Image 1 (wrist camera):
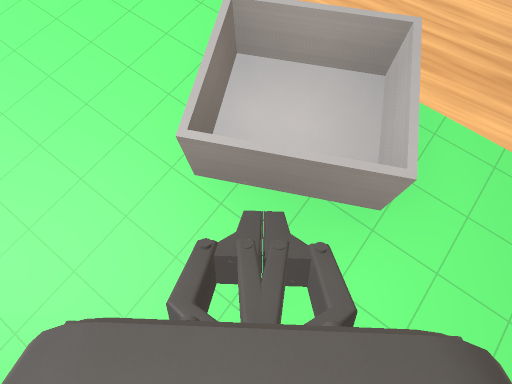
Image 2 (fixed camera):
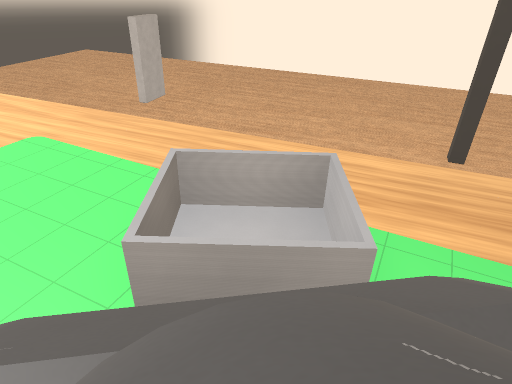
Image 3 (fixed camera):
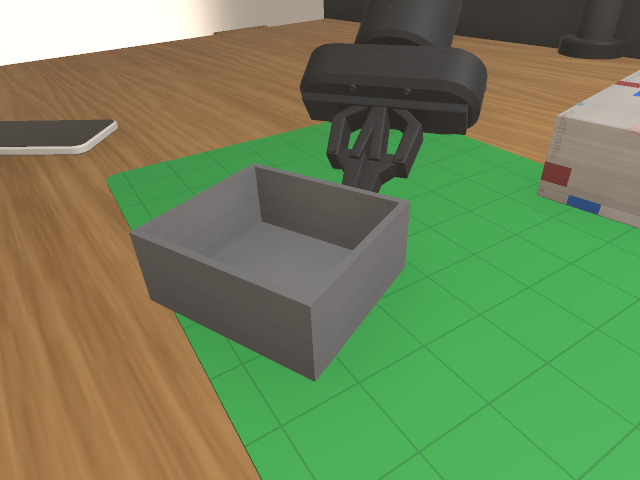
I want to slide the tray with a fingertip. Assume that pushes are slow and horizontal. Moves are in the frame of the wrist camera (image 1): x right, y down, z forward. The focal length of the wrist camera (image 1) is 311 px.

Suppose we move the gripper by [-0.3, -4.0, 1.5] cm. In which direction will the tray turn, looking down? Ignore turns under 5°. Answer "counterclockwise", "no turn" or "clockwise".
clockwise

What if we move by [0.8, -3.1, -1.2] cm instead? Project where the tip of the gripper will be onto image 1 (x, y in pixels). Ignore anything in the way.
[284, 150]
